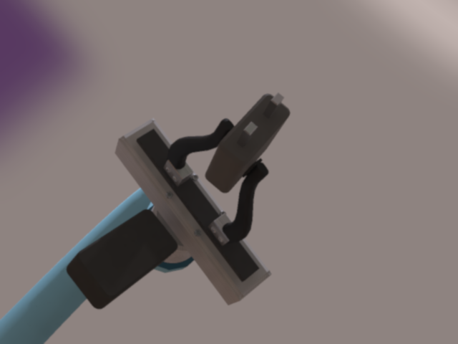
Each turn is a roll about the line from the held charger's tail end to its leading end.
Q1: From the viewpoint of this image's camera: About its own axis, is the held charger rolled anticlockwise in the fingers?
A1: Yes
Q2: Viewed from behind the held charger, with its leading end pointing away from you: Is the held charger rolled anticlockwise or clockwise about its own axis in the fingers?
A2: Clockwise
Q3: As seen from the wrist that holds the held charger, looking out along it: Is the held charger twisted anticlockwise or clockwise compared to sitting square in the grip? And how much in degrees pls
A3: 12.0° clockwise
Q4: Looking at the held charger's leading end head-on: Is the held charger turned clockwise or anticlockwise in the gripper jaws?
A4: Anticlockwise
